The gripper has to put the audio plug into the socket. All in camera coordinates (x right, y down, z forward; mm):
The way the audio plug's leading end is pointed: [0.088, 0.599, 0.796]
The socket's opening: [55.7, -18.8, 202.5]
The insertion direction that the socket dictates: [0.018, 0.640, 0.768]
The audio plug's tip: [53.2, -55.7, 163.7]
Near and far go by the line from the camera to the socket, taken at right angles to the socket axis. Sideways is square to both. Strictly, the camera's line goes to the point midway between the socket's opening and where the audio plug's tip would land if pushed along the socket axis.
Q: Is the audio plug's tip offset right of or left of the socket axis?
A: Left
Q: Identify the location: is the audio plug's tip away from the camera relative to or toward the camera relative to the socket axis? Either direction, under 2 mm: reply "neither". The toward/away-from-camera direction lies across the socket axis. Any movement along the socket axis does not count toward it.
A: Away
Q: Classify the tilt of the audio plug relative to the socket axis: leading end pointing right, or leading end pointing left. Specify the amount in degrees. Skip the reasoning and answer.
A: Right, 2.8°
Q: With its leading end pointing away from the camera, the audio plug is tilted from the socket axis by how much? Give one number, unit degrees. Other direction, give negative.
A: 4.0
